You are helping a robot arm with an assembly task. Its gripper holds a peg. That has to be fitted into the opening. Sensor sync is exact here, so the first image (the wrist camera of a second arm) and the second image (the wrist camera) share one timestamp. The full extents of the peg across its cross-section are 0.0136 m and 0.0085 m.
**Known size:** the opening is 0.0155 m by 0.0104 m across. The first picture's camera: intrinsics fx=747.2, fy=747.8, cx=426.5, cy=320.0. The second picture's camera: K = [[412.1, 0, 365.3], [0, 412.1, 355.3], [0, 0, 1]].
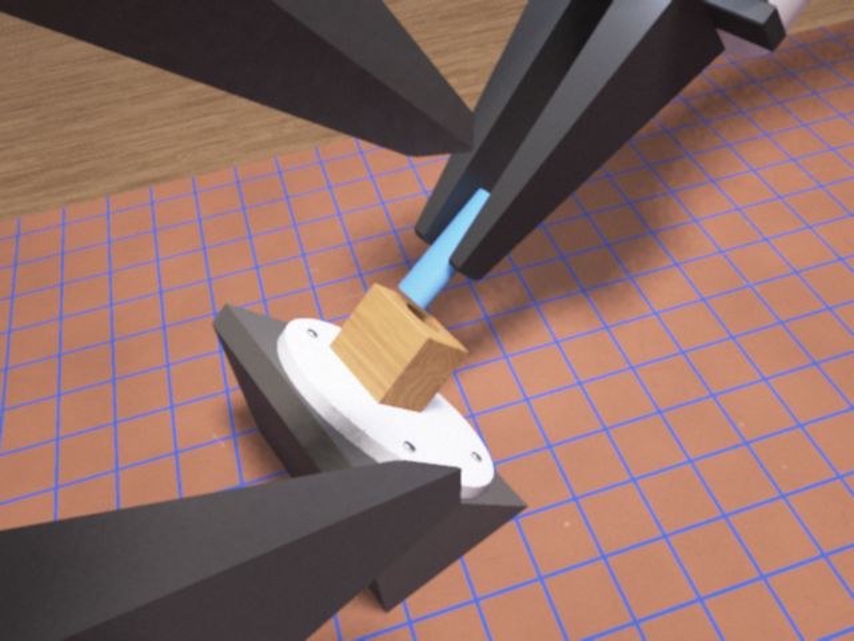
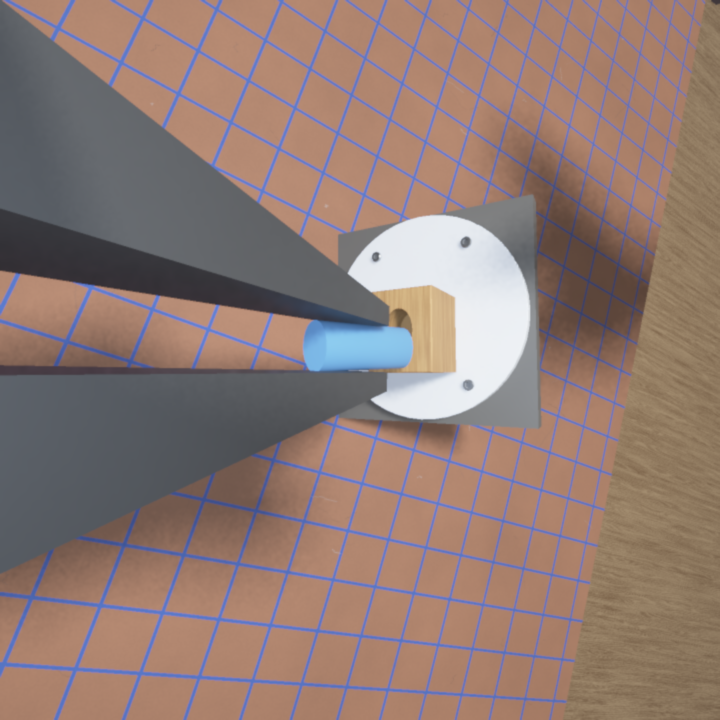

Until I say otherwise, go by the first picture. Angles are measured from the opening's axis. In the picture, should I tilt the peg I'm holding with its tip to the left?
No
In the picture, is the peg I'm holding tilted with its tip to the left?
Yes
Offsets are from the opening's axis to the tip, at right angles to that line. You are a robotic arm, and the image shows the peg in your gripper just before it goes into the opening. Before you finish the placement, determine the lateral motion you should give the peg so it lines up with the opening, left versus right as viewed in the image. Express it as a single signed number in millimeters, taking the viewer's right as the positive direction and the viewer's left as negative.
+6.7 mm
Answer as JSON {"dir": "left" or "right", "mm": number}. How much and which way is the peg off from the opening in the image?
{"dir": "left", "mm": 6.7}
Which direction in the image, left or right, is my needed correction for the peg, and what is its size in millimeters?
Right, 6.7 mm
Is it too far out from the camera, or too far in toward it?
Too far out from the camera, 1.7 mm.
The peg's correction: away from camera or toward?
Toward the camera.
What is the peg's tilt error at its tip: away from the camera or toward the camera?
The tip is off by 8° toward the camera.
